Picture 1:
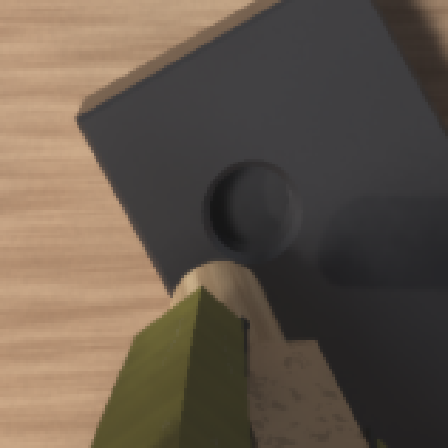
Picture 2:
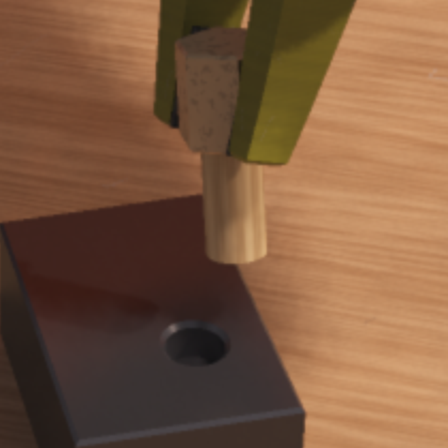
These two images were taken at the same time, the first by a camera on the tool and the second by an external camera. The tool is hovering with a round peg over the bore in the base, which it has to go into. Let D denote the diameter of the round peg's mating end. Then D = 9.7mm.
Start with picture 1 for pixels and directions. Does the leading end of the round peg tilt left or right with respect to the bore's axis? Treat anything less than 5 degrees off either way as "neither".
left

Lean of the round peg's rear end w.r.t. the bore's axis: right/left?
right

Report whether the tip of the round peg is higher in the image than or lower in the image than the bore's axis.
lower

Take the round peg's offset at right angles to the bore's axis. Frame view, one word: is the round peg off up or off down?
down

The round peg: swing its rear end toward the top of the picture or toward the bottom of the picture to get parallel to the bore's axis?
up

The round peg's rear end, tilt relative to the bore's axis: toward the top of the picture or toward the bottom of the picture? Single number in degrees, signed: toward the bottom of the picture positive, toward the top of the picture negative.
14.2

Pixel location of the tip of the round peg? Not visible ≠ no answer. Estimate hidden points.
[216, 305]

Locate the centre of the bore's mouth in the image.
[252, 211]

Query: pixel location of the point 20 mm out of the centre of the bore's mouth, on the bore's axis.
[267, 249]

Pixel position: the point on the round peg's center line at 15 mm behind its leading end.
[247, 388]

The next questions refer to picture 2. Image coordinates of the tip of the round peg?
[236, 252]

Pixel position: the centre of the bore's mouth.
[195, 343]

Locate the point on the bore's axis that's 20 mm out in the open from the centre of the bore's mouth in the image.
[198, 247]

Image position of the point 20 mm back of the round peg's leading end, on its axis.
[230, 136]

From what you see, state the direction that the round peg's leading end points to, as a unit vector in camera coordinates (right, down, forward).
[0.11, 0.93, 0.35]

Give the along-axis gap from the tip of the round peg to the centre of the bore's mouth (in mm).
15

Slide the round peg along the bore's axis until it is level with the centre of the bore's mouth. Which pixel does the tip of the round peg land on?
[233, 323]

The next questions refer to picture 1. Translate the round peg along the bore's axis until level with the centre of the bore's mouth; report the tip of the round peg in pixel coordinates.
[210, 271]

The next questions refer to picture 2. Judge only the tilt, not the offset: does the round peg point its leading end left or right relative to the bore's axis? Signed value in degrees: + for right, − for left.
5.1

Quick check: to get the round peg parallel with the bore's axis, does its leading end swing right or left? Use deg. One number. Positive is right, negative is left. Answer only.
-5.1
